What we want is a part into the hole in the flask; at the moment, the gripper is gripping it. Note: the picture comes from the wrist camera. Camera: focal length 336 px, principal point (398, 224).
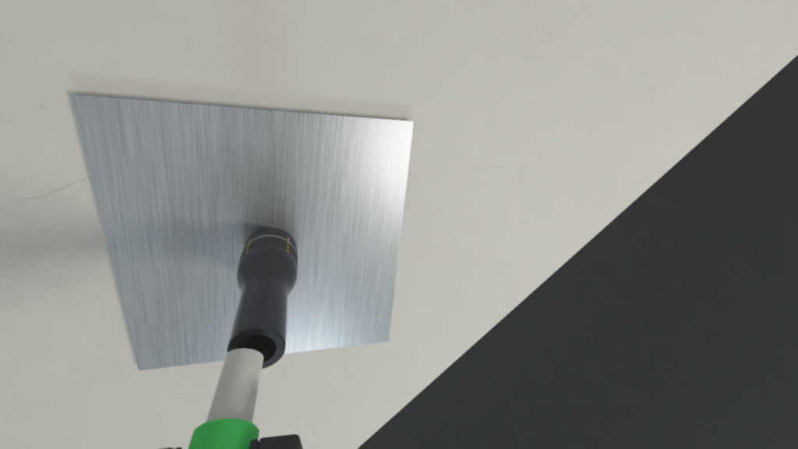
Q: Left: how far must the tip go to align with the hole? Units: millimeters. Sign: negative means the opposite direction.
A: -3
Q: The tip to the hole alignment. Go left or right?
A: Right
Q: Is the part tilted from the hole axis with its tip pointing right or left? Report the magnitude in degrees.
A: Right, 3°
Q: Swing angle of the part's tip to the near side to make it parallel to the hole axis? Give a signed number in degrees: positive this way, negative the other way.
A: -20
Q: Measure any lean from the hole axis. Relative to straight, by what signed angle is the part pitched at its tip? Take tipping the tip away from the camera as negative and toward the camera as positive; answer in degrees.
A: +20°
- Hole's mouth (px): (257, 349)
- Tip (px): (244, 357)
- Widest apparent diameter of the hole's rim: 40 px
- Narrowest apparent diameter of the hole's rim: 29 px
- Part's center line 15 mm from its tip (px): (232, 411)
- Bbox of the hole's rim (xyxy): [237, 334, 276, 364]
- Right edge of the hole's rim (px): (276, 350)
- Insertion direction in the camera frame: [-0.27, -0.38, 0.88]
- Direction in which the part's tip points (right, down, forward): [-0.11, -0.67, 0.74]
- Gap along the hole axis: 4 mm
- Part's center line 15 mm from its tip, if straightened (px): (237, 399)
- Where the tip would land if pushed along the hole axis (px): (246, 347)
